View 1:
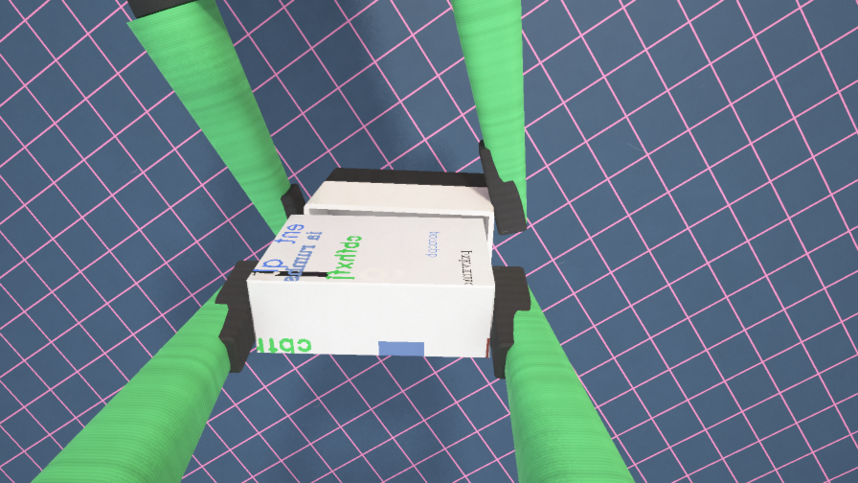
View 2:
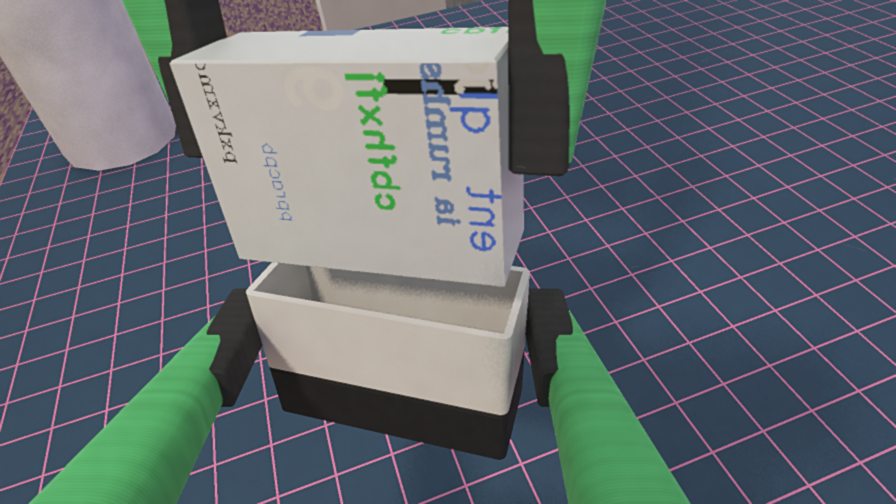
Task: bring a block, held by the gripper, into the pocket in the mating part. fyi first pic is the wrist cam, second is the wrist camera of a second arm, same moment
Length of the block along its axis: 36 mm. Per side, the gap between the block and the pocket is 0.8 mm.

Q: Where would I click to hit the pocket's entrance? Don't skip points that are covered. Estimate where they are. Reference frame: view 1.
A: (398, 243)
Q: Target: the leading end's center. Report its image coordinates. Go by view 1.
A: (387, 246)
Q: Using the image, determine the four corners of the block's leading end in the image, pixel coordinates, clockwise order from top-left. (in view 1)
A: (291, 213), (482, 218), (479, 277), (297, 273)
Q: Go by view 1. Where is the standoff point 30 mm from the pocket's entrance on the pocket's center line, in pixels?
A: (382, 295)
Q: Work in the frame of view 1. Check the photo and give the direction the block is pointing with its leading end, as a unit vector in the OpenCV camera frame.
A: [0.01, -0.43, 0.91]
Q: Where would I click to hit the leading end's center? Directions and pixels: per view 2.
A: (382, 245)
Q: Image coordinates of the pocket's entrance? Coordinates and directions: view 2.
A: (389, 281)
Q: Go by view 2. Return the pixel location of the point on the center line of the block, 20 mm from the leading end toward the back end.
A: (363, 143)
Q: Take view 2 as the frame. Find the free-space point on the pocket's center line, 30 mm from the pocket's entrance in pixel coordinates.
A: (373, 142)
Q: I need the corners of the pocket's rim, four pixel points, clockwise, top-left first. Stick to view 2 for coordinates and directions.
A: (299, 239), (522, 271), (504, 333), (253, 290)
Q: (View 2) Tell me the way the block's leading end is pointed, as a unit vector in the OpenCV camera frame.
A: [0.08, 0.82, 0.56]
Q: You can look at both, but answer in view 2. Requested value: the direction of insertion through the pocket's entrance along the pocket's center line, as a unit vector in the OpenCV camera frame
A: [0.03, 0.82, 0.58]
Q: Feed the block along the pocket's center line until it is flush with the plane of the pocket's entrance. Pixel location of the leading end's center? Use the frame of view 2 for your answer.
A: (388, 294)
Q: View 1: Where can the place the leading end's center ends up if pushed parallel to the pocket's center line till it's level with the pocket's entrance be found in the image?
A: (393, 229)
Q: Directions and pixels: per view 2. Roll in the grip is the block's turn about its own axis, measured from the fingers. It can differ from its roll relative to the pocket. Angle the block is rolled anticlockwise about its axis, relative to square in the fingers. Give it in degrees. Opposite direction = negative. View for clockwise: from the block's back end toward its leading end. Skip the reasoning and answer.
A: 0
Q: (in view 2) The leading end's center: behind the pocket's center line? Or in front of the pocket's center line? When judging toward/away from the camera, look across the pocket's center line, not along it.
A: in front
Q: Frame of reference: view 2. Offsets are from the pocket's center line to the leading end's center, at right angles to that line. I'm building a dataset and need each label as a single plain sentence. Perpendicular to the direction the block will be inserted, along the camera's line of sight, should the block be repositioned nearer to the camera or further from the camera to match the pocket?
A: It should be repositioned further from the camera.
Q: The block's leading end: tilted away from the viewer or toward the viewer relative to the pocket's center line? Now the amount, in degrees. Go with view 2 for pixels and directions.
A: toward, 1°
